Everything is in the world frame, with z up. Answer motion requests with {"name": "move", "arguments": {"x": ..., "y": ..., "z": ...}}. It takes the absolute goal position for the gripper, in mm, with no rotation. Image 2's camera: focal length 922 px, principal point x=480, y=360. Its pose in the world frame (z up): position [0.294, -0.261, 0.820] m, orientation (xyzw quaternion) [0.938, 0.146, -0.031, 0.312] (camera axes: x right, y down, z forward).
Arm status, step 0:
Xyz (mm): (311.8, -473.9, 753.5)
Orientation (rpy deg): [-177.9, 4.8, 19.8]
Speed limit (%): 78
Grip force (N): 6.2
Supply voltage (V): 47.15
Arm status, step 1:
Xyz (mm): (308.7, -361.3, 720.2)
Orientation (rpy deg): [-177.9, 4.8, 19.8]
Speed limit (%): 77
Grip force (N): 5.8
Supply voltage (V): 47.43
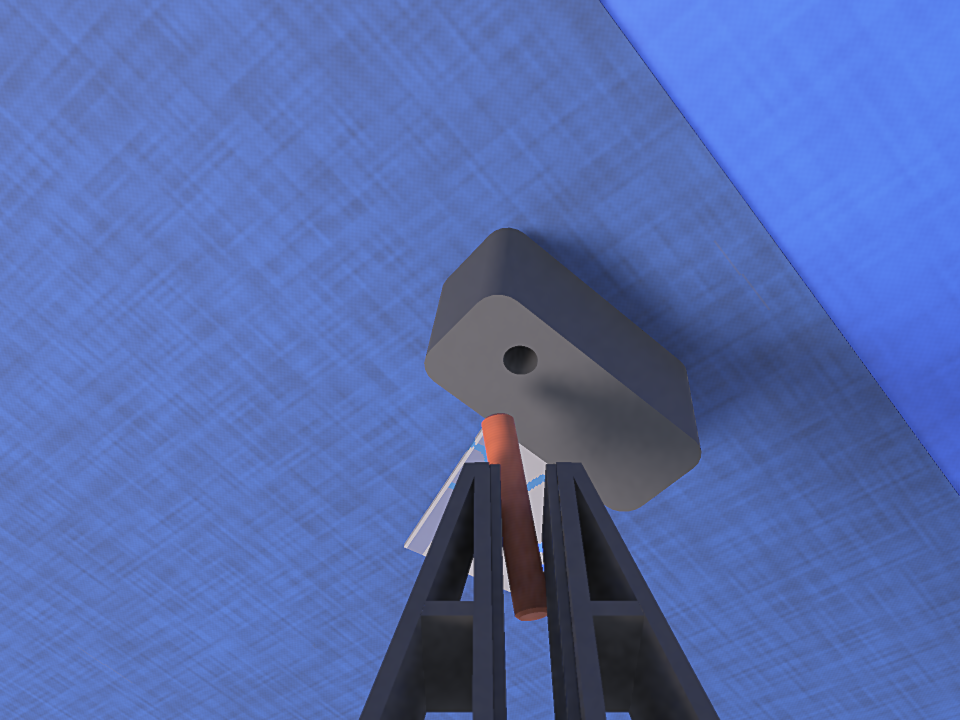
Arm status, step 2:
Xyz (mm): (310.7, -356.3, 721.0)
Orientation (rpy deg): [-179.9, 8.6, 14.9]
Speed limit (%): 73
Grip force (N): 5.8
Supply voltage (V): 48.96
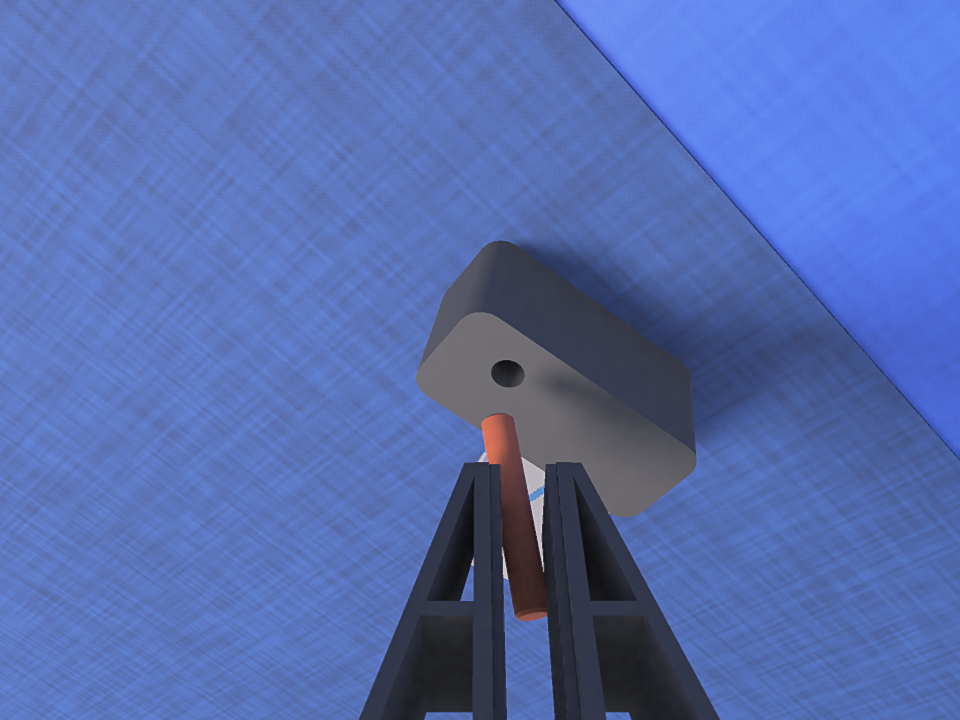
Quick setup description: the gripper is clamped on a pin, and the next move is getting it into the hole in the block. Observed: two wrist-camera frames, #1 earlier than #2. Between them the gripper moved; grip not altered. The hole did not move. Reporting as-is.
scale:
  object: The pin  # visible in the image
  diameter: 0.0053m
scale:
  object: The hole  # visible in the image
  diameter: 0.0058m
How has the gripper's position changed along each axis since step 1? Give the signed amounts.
(2.0, 5.0, 0.8)
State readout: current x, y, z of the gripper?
(310.7, -356.3, 721.0)
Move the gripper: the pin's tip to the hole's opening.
{"name": "move", "arguments": {"x": 310.9, "y": -356.2, "z": 708.8}}
